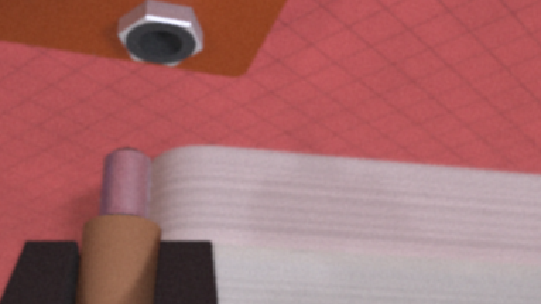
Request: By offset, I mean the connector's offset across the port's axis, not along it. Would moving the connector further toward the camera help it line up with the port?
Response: No

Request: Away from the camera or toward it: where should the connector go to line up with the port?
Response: Away from it

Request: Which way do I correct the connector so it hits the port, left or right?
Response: right

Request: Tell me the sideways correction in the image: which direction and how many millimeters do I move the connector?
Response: Right, 5 mm
